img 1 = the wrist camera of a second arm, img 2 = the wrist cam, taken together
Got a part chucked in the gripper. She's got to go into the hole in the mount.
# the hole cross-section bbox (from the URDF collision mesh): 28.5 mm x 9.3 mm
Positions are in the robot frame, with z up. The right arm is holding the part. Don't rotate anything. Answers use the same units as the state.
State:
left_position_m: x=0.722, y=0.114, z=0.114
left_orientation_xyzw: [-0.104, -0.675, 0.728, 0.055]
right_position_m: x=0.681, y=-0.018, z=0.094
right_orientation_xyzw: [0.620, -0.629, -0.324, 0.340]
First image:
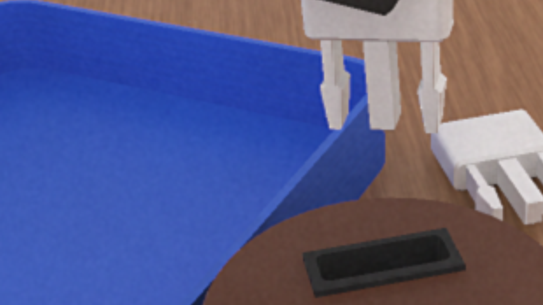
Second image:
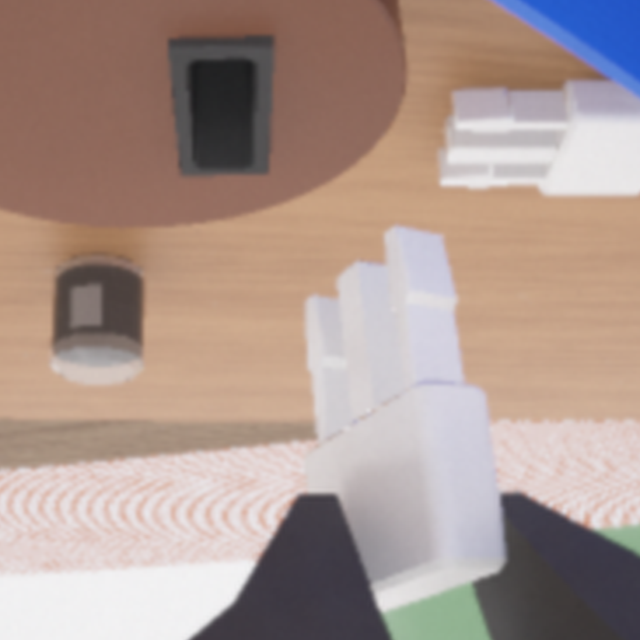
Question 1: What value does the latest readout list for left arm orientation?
[-0.104, -0.675, 0.728, 0.055]

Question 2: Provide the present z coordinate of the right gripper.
0.094 m

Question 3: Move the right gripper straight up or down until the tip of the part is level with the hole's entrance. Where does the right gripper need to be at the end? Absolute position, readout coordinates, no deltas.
x=0.681, y=-0.018, z=0.073
